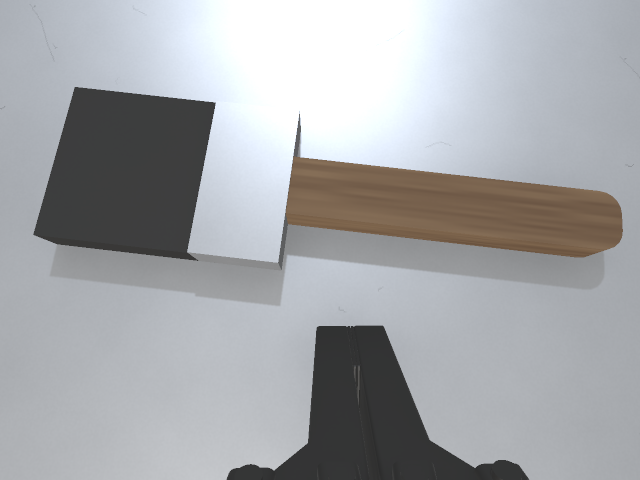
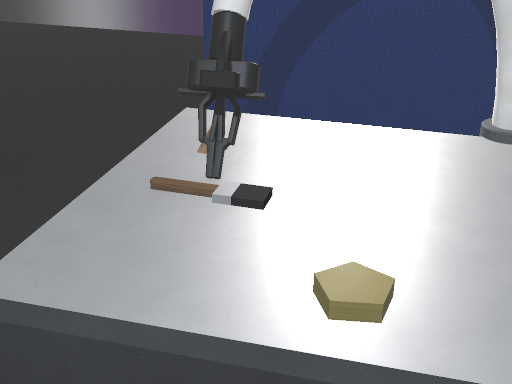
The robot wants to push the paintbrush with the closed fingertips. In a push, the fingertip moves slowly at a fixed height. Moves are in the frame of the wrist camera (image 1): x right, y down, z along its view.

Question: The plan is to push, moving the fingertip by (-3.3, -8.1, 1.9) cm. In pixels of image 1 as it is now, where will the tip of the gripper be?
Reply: (247, 93)

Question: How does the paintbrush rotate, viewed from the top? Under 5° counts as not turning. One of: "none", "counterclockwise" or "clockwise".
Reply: counterclockwise

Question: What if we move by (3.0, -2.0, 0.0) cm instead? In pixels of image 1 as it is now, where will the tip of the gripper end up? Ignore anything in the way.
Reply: (454, 282)

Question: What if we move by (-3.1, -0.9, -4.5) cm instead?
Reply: (199, 365)
